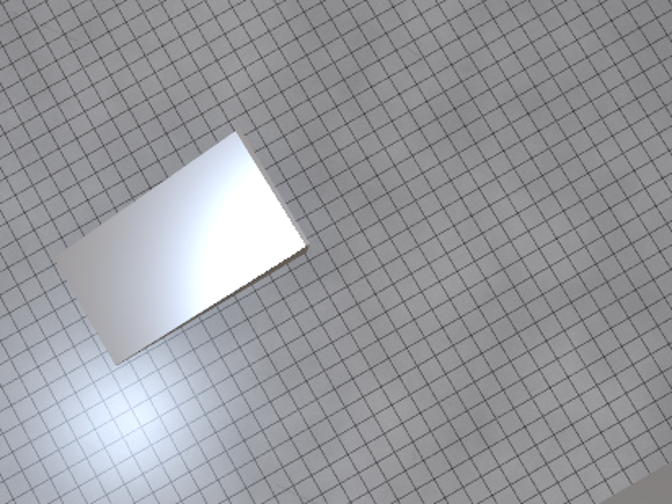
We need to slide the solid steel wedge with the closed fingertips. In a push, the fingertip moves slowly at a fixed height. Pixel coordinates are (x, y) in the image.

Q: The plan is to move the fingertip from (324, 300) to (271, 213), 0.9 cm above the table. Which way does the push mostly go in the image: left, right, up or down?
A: up

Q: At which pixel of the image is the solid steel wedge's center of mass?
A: (203, 237)

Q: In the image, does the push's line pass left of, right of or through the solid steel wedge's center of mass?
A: Right of it

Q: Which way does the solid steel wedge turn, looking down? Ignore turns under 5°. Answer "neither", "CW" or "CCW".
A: CCW
